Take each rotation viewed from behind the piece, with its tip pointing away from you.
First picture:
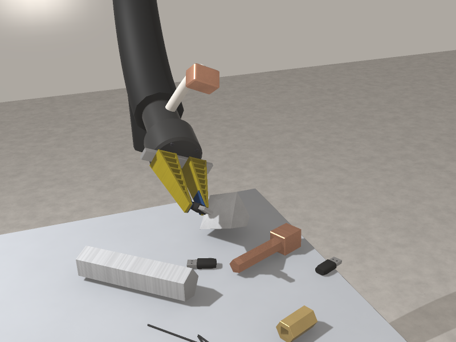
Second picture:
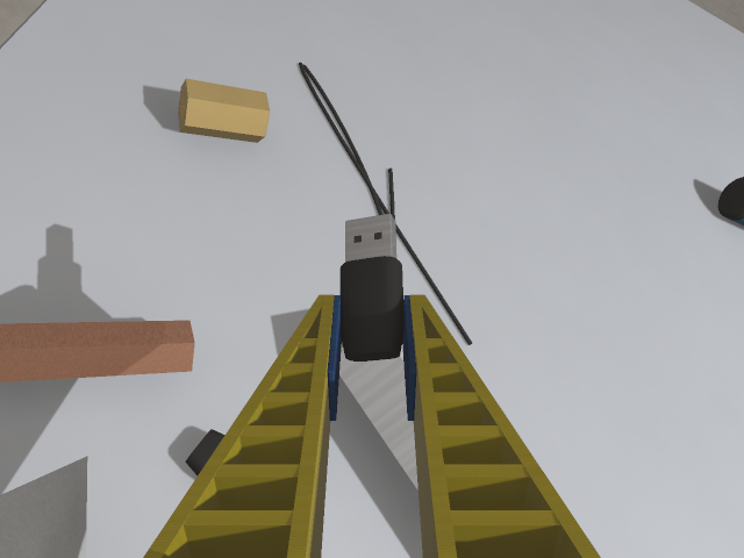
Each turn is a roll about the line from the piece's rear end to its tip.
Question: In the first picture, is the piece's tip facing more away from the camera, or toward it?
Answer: toward

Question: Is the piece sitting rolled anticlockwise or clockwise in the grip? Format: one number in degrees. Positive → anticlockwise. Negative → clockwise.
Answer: 18.6
